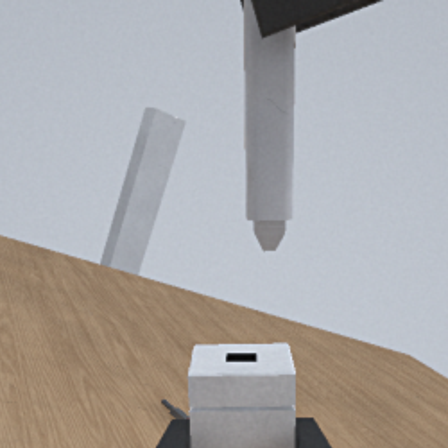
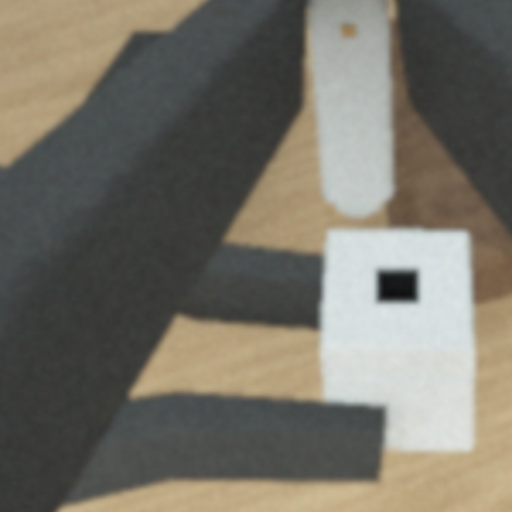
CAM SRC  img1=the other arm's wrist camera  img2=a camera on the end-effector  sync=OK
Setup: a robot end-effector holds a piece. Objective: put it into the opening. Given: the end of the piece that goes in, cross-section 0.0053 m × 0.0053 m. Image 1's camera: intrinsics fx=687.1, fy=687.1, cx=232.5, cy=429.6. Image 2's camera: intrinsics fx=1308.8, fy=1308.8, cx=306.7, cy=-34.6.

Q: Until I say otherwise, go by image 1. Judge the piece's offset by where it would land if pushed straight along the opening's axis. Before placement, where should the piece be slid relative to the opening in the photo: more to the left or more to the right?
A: It should be slid more to the left.
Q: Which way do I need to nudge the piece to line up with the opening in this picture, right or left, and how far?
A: Left, 5.2 mm
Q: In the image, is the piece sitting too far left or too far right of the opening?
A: Right
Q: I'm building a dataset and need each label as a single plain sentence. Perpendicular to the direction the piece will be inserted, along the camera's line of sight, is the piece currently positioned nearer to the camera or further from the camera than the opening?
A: It is positioned nearer to the camera.
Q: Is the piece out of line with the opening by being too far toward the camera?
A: Yes
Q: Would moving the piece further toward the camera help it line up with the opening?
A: No
